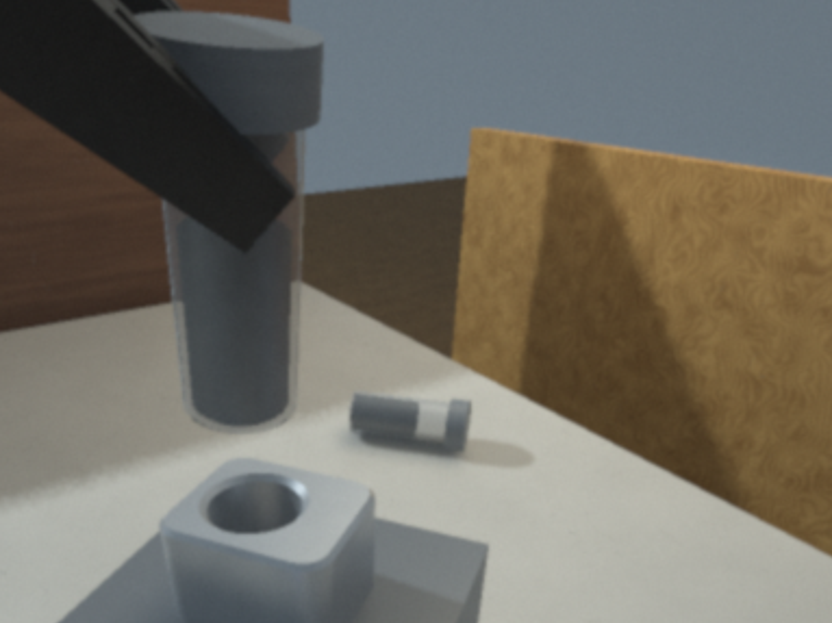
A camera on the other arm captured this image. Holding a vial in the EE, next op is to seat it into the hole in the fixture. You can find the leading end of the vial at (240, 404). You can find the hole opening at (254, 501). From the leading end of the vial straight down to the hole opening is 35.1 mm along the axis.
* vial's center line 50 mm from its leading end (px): (233, 176)
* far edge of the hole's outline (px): (251, 476)
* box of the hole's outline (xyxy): [205, 476, 302, 530]
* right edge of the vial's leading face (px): (291, 403)
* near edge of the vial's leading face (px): (243, 434)
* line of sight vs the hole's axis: 56 deg
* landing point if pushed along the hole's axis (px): (254, 526)
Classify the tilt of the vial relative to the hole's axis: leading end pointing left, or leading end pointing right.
left
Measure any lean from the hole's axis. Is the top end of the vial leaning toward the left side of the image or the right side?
Right side
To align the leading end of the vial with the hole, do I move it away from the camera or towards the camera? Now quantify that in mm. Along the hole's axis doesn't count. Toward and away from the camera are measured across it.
away, 12 mm
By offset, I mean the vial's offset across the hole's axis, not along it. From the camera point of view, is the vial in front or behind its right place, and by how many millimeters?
In front, 12 mm
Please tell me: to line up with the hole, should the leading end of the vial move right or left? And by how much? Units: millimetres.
right, 1 mm
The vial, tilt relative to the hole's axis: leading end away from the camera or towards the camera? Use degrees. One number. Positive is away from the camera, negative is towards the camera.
8
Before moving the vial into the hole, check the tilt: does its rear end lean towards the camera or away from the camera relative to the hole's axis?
towards
